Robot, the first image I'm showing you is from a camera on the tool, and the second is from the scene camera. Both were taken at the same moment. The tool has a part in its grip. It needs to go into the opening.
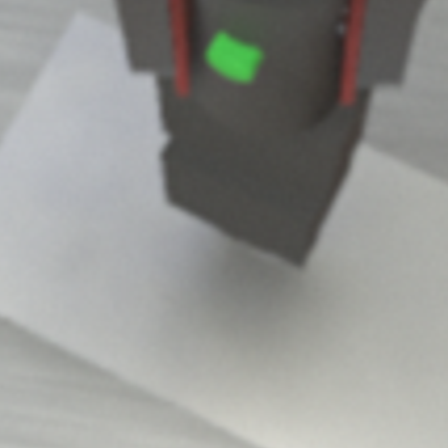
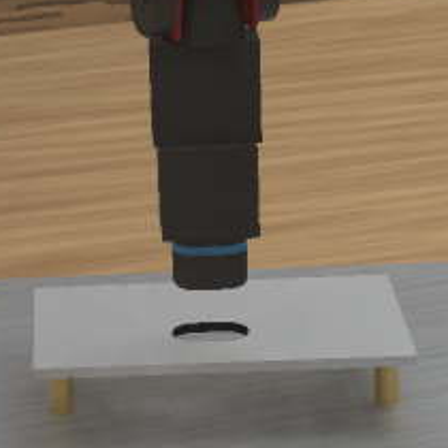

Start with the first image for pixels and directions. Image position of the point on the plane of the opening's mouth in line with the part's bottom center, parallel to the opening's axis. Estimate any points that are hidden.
[256, 234]
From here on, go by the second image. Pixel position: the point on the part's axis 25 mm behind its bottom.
[207, 170]
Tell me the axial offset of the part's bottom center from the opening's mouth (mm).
10.3 mm
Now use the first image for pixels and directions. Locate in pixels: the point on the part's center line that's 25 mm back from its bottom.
[260, 154]
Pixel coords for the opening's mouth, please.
[267, 219]
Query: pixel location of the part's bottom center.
[257, 213]
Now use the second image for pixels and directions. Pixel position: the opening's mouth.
[210, 331]
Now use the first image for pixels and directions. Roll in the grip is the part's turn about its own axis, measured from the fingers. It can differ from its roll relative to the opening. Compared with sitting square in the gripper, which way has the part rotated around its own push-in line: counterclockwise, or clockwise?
It has rotated clockwise, by 23 degrees.
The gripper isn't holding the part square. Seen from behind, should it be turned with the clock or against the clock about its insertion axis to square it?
It should be turned against the clock.
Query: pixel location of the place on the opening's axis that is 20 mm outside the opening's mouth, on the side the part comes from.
[270, 176]
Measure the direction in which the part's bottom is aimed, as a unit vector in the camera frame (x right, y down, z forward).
[0.00, 0.38, 0.93]
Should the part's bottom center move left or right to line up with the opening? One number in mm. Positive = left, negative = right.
-1.4
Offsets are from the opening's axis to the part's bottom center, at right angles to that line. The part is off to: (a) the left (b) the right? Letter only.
a
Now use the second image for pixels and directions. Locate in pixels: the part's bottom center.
[210, 281]
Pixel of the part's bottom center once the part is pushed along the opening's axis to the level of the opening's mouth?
[211, 326]
